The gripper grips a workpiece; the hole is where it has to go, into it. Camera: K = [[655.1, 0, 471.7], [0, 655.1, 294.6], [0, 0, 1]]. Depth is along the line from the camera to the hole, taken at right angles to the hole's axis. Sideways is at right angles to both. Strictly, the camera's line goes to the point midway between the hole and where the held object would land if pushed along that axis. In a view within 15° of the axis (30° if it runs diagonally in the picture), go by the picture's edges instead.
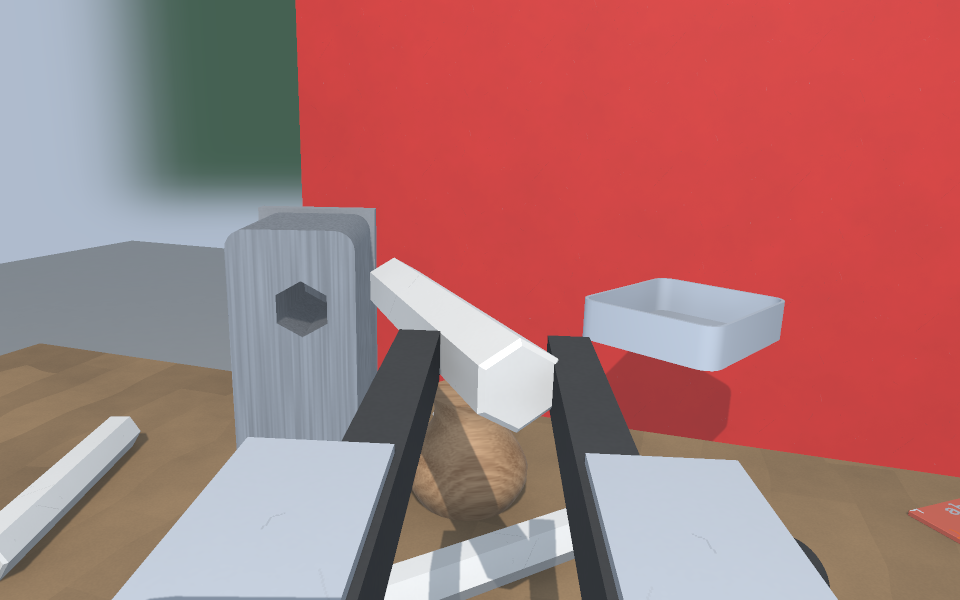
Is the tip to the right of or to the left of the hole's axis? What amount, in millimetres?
right, 21 mm

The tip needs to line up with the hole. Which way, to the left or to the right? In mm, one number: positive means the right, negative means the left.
-21

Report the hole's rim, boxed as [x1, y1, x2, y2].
[275, 282, 327, 335]

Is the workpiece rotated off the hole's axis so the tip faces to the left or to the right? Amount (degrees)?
left, 13 degrees

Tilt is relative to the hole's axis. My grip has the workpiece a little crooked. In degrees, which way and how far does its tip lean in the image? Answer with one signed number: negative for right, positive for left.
13°

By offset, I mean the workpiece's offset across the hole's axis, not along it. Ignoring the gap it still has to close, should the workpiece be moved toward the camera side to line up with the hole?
No

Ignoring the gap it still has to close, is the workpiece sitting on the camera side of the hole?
Yes

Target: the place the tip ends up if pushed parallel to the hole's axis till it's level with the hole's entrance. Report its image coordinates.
(394, 282)

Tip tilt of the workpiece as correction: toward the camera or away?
As correction, the tip should be tilted 10° toward the camera.

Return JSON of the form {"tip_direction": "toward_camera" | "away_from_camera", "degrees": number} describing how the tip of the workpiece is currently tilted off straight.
{"tip_direction": "away_from_camera", "degrees": 10}

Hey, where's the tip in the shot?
(393, 284)

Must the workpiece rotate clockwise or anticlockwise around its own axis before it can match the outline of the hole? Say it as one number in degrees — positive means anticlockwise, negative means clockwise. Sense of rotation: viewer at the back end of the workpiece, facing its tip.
0

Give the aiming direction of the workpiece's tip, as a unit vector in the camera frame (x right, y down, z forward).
[-0.33, -0.19, 0.92]

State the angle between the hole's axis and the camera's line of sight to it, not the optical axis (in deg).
19 degrees

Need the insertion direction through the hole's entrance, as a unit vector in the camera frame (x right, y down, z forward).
[-0.05, -0.23, 0.97]

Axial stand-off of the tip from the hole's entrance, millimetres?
4 mm

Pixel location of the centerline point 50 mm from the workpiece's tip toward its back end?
(438, 321)

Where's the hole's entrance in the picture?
(301, 309)
